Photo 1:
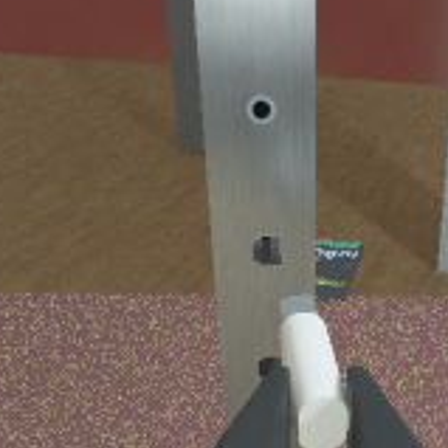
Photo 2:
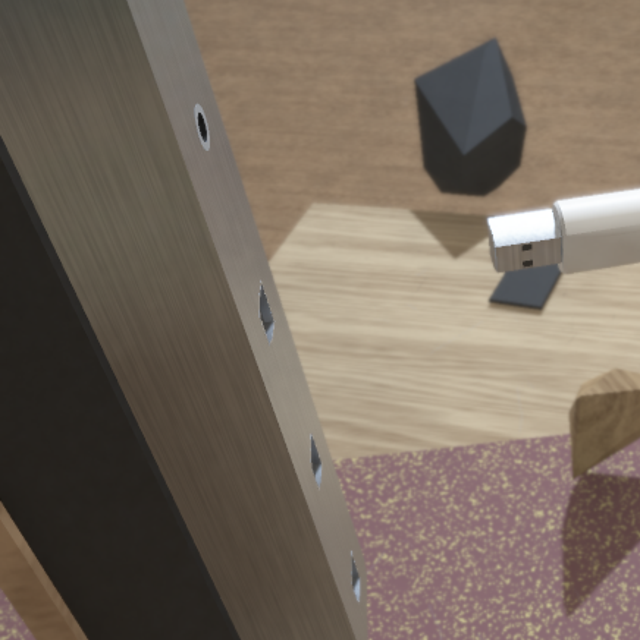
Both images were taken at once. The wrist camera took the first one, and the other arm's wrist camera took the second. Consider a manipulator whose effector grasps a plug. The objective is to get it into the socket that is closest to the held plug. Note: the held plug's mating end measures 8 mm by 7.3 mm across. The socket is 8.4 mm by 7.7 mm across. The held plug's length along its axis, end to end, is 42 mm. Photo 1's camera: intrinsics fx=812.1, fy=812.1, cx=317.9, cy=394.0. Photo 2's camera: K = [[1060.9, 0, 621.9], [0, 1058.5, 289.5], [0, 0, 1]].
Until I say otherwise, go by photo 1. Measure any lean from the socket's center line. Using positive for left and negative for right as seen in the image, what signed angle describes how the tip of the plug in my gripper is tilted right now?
4°
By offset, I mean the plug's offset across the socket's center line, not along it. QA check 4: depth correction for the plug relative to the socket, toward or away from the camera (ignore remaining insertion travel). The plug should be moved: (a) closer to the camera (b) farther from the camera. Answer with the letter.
b
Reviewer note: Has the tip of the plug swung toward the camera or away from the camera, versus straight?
The tip has swung 3° toward the camera.
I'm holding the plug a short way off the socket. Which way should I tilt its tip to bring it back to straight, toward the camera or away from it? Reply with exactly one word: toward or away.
away
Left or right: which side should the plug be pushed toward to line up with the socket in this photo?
left
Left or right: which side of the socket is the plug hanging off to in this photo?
right
